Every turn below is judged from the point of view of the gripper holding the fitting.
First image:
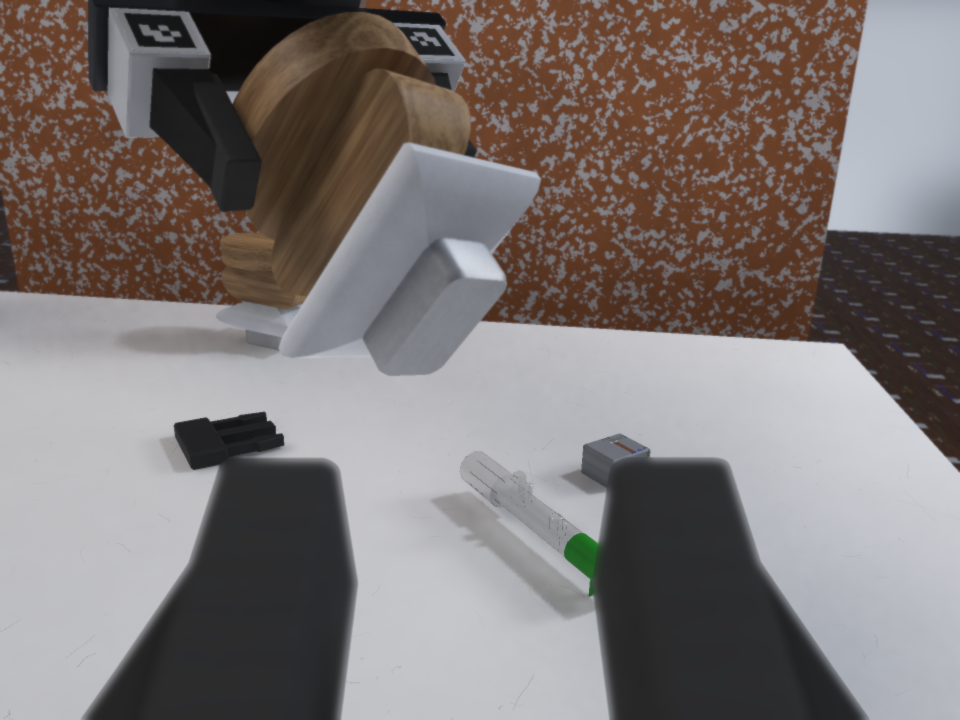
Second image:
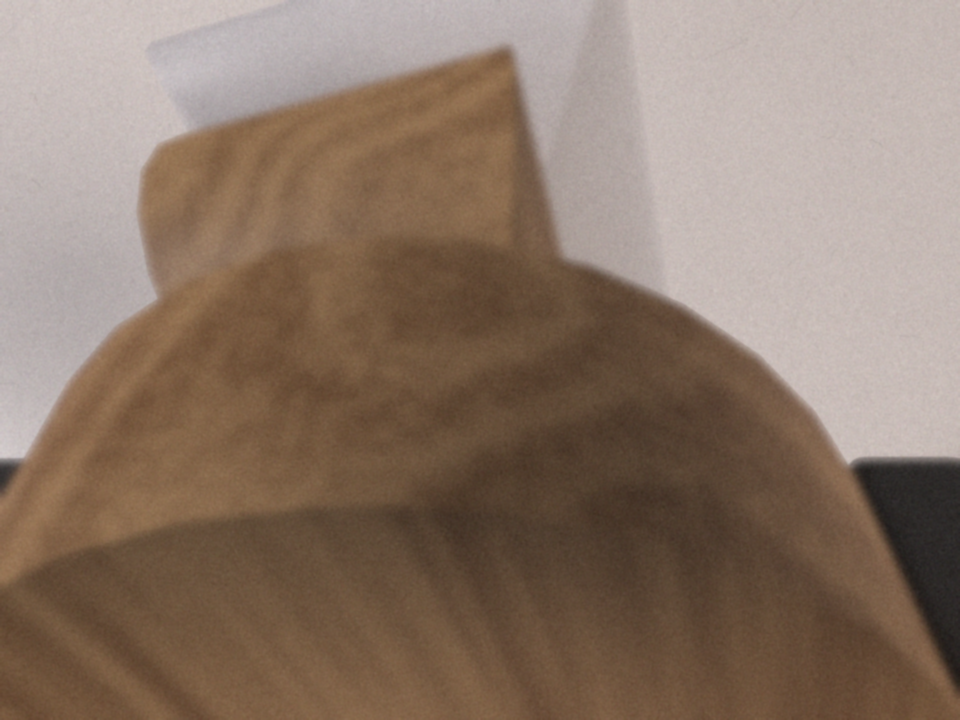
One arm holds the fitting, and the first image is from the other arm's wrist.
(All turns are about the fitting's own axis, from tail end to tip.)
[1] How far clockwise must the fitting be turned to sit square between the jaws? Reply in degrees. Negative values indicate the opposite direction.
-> 15
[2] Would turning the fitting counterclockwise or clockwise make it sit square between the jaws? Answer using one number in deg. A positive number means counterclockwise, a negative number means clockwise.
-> -15
